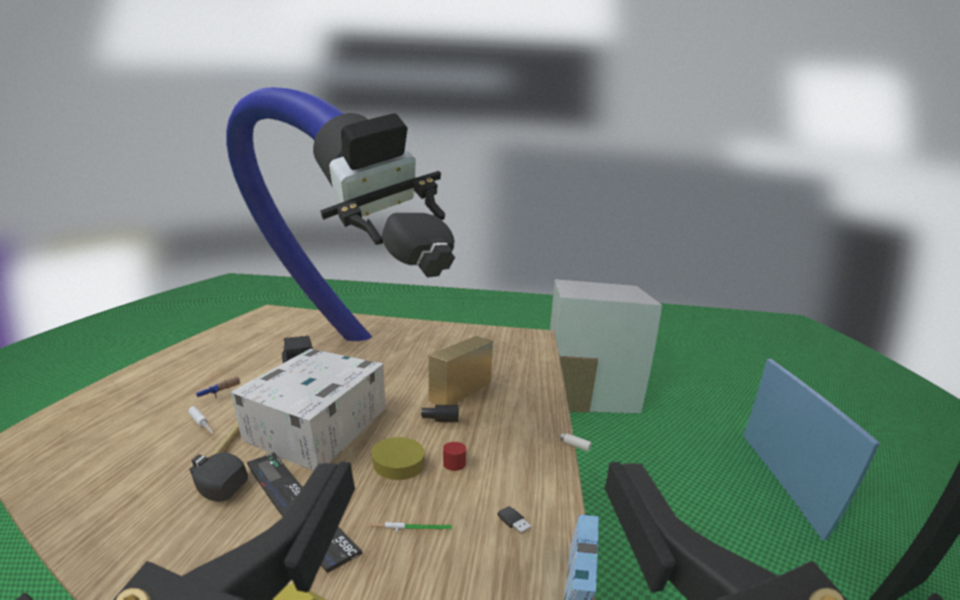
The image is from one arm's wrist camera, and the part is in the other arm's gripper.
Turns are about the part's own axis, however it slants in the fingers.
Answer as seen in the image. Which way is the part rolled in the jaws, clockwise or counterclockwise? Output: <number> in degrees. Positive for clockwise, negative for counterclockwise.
+23
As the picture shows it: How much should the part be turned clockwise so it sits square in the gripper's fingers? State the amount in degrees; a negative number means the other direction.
-23
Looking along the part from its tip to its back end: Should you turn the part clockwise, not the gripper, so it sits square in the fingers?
no
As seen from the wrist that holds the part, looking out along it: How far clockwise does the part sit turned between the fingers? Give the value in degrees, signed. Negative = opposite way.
-23
